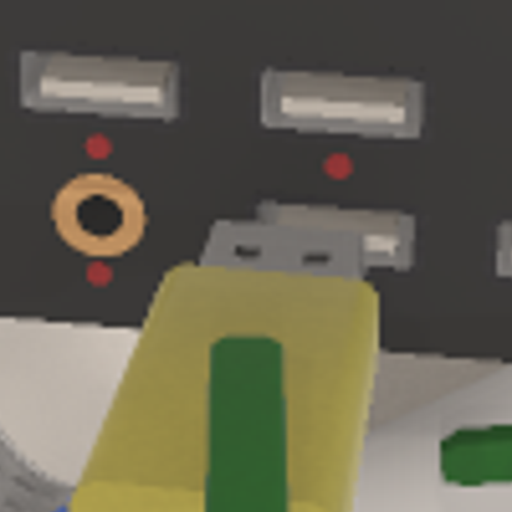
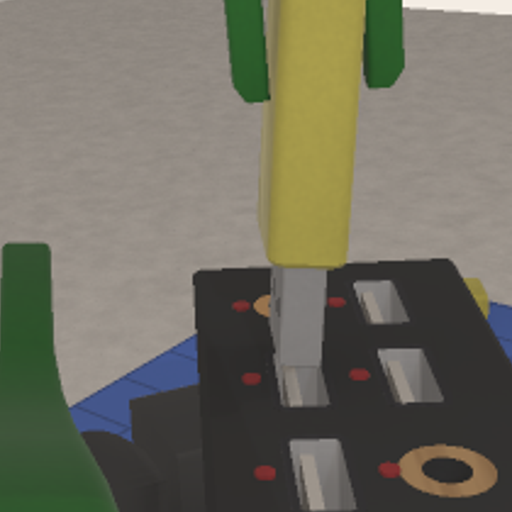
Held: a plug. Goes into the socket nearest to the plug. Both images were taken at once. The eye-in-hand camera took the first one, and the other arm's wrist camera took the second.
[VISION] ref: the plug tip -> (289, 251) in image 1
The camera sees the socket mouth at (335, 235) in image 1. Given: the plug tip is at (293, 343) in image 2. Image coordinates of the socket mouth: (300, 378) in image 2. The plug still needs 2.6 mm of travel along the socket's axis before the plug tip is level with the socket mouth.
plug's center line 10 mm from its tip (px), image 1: (273, 307)
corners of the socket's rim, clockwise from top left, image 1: (258, 201), (415, 214), (411, 268), (257, 255)
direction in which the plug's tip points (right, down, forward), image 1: [0.14, -0.30, 0.94]
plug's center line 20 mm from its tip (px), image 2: (304, 173)
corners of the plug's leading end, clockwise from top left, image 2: (268, 320), (307, 322), (321, 368), (278, 366)
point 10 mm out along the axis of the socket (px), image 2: (297, 294)
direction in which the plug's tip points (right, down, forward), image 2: [0.00, 0.96, 0.28]
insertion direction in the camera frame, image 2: [0.10, 0.95, 0.29]
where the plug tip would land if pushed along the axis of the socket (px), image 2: (294, 364)
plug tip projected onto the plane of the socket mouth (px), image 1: (293, 235)
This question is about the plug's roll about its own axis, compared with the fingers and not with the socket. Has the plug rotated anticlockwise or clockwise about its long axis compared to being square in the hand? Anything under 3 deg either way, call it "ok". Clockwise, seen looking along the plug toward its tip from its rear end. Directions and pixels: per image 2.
ok
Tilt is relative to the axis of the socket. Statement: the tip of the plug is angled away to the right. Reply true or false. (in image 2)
false
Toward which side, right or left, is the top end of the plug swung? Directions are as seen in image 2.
right
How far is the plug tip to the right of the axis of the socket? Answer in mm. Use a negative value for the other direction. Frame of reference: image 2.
-1
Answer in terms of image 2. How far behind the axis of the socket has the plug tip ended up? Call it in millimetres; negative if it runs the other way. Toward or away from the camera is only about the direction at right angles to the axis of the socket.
3
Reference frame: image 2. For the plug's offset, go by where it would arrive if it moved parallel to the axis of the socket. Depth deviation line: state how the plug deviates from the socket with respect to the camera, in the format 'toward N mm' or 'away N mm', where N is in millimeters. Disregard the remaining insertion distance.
away 3 mm
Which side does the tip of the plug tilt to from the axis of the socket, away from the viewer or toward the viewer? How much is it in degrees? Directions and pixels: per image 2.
toward, 2 deg
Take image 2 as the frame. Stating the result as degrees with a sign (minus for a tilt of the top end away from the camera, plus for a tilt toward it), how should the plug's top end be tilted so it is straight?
+2°
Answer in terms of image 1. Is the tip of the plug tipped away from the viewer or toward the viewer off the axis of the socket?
away
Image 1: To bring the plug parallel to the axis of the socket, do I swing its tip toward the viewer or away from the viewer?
toward
